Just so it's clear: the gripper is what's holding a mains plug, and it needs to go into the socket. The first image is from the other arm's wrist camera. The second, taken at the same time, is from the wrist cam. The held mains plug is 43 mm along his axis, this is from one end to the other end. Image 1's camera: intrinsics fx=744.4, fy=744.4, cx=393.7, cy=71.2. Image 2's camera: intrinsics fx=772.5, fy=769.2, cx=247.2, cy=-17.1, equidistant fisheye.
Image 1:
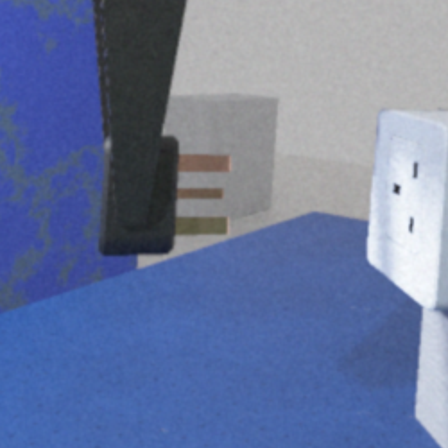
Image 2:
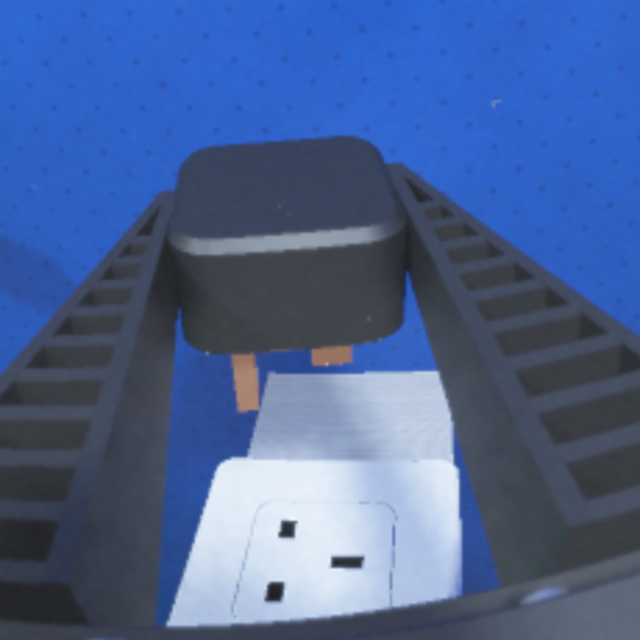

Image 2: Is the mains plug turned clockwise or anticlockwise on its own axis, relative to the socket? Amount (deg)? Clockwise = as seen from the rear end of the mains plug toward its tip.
anticlockwise, 11°
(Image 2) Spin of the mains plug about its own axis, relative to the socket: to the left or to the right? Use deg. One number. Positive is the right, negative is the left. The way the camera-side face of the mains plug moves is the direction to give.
+11
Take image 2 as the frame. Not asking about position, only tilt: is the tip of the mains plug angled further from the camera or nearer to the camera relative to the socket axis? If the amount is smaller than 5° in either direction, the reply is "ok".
ok
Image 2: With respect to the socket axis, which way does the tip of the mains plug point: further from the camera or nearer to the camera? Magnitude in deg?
0°
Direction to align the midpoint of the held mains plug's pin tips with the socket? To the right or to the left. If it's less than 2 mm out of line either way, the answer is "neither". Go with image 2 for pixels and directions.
neither
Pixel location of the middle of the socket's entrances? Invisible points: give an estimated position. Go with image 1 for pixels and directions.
x=403, y=192
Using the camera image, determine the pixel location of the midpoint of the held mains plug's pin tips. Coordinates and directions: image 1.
x=225, y=194
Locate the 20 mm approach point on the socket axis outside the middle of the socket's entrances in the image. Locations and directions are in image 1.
x=358, y=193
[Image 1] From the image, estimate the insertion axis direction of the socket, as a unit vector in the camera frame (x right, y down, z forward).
[0.92, 0.06, 0.39]
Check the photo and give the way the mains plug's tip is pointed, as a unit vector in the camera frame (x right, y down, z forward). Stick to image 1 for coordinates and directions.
[0.94, 0.06, 0.35]
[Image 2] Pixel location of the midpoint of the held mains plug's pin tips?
x=294, y=363
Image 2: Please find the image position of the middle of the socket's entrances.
x=318, y=561
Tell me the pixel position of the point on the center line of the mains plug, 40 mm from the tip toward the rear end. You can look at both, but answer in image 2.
x=283, y=196
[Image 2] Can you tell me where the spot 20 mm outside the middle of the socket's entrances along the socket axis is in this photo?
x=313, y=517
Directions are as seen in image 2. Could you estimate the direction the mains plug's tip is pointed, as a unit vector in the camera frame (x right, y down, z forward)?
[0.08, 0.98, 0.20]
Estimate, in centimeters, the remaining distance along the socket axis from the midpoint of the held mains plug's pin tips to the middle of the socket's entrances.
7.3 cm
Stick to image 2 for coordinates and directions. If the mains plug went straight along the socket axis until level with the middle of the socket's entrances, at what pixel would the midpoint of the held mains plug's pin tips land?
x=318, y=561
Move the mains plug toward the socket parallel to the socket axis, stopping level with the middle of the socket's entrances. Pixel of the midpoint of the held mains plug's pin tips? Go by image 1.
x=403, y=192
